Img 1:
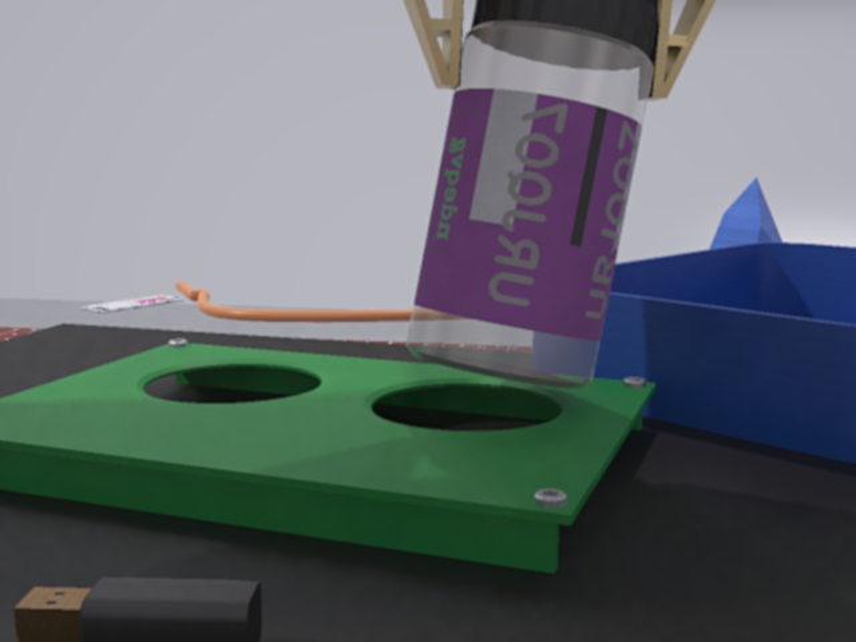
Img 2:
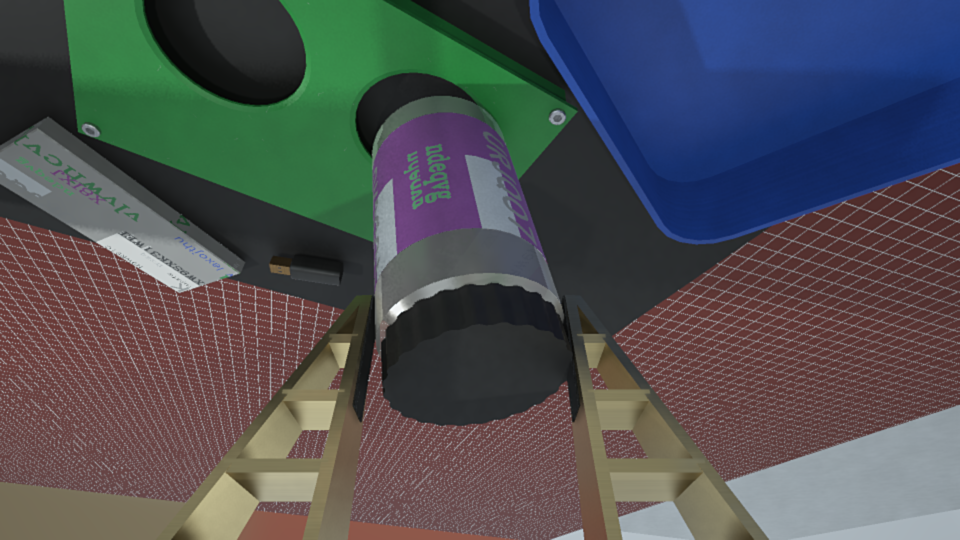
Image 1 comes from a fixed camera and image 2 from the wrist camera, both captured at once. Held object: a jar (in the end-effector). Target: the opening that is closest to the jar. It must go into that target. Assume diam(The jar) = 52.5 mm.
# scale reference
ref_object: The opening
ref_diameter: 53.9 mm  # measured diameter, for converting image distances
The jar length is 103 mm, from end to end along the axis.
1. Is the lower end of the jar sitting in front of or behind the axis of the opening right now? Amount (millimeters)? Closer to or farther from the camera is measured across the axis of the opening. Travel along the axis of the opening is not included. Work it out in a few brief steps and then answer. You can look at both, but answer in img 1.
Img 1: leading end at (497, 369), opening at (466, 402)
Img 2: leading end at (439, 155), opening at (421, 134)
Let g be the gap along the axis, d the offset away from img 1's camera, and s the offset to the right in img 1
s ≈ 8.5 mm
In img 1 it looks 9.2 mm out along the axis: 0.97 g + 0.26 d = 9.2
In img 2 it looks 6.1 mm out along the axis: 0.62 g - 0.78 d - 0.02 s = 6.1
Solving: g = 9.6 mm, d = -0.4 mm
Answer: 0.4 mm in front

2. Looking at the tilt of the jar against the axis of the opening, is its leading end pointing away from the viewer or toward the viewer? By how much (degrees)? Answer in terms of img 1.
8° toward

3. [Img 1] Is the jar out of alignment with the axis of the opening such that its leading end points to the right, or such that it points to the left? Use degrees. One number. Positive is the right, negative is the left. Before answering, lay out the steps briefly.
Leading end at (497, 369)
50 mm back along its center line: (531, 192)
If it were straight, that would be at (499, 189)
The difference has a component of 32.2 px to the right
At about 3.66 px/mm, that's 32.2 / 3.66 = 8.8 mm
Its tail end leans asin(8.8 / 50) = 10° that way, so its leading end points to the left
Answer: -10

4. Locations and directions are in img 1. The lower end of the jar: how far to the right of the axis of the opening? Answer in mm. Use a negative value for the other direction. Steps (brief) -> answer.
Leading end at (497, 369), opening at (466, 402)
Gap along the axis ≈ 9.7 mm
Pushed straight in, it lands at (496, 403)
Its miss has a component of 30.3 px to the right
Scale that way ≈ 3.56 px/mm
Offset = 30.3 / 3.56 = 8.5 mm
Answer: 8.5
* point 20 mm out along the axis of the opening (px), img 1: (467, 332)
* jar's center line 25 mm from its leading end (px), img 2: (446, 194)
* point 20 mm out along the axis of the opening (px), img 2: (415, 167)
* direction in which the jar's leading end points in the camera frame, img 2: [-0.16, -0.73, 0.67]
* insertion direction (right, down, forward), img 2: [0.05, -0.80, 0.60]
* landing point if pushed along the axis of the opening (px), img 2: (441, 139)

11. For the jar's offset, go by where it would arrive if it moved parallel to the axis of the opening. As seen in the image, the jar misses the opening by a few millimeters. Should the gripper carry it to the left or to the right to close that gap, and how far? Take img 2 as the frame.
To the left, 8.5 mm

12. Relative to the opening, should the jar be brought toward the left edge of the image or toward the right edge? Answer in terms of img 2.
It should be brought toward the left edge.

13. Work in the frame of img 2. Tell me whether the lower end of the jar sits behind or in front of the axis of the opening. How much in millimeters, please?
0.4 mm behind
